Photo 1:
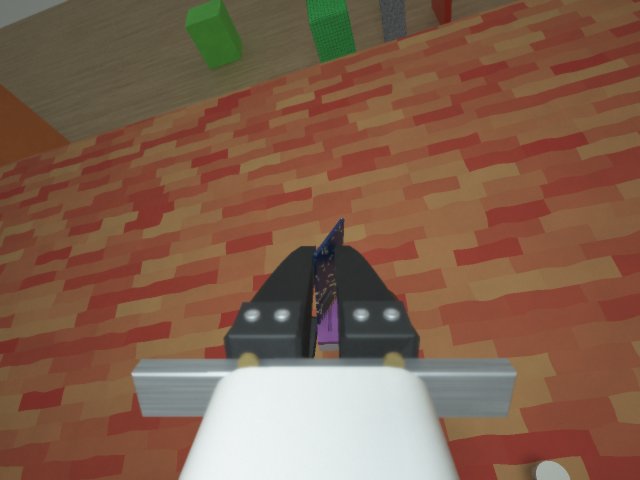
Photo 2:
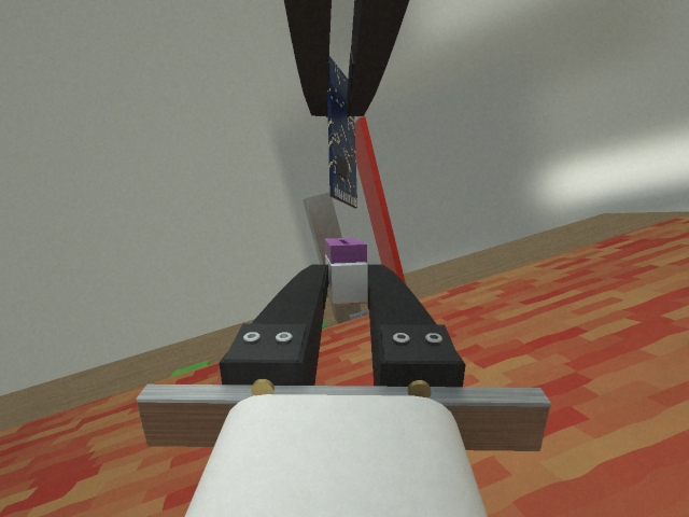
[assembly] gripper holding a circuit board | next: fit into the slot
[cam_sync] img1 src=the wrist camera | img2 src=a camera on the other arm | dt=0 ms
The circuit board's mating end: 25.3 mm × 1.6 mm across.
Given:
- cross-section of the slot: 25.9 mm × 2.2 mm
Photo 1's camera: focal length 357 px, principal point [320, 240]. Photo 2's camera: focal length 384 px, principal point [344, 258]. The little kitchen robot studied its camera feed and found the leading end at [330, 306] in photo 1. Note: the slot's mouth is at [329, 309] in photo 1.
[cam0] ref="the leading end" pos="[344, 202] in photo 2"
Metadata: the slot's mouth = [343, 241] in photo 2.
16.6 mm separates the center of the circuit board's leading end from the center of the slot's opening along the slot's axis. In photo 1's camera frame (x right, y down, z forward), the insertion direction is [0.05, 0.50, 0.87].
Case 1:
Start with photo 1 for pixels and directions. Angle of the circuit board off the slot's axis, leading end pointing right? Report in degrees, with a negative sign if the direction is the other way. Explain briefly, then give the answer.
Leading end at [330, 306]
50 mm back along its center line: [329, 247]
If it were straight, that would be at [326, 268]
The difference has a component of 4.6 px right
At about 2.26 px/mm, that's 4.6 / 2.26 = 2.0 mm
Its back end leans asin(2.0 / 50) = 2° that way, so its leading end points left
So: -2
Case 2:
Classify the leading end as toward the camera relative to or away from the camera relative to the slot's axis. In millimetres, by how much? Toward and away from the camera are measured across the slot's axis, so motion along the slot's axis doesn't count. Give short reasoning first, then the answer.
Photo 1: leading end at [330, 306], slot at [329, 309]
Photo 2: leading end at [344, 202], slot at [343, 241]
Let g be the gap along the axis, d the offset away from photo 1's camera, and s the offset to the right in photo 1
s ≈ 0.4 mm
In photo 1 it looks 1.7 mm out along the axis: 0.32 g + 0.95 d = 1.7
In photo 2 it looks 16.3 mm out along the axis: 1.0 g + 0.08 d + 0.01 s = 16.3
Solving: g = 16.6 mm, d = -3.8 mm
So: Toward, 3.8 mm
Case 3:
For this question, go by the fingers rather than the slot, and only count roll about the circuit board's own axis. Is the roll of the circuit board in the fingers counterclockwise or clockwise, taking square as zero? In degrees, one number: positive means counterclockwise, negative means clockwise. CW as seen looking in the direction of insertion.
-29
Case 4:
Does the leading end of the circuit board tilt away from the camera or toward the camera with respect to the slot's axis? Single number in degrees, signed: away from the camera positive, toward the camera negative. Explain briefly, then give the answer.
Leading end at [330, 306]
50 mm back along its center line: [329, 247]
If it were straight, that would be at [326, 268]
The difference has a component of 21.2 px away from the camera
At about 2.02 px/mm, that's 21.2 / 2.02 = 10.5 mm
Its back end leans asin(10.5 / 50) = 12° that way, so its leading end points toward the camera
So: -12
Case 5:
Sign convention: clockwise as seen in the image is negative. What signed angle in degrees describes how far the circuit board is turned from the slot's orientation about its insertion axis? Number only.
-30
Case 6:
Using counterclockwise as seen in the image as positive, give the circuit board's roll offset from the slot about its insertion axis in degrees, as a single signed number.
-30
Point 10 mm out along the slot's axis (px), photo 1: [329, 304]
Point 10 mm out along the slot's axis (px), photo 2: [342, 218]
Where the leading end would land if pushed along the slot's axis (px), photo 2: [346, 241]
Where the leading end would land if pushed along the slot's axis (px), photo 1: [330, 316]
